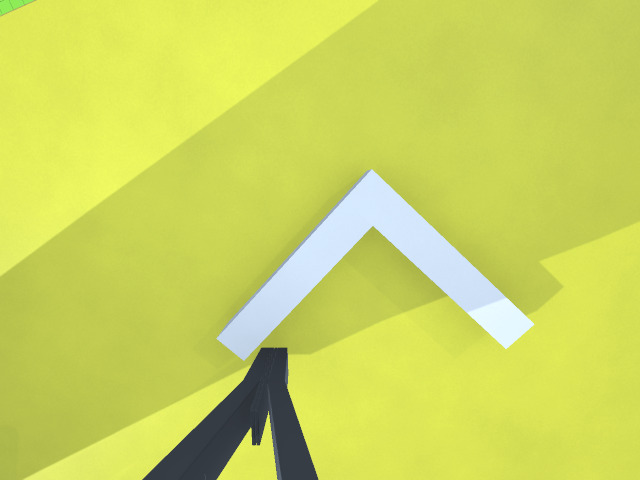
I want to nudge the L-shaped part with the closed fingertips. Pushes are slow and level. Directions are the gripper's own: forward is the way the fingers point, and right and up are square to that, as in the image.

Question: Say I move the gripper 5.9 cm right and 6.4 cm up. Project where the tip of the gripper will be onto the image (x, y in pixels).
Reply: (418, 215)

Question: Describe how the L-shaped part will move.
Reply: It slides along with almost no turn.
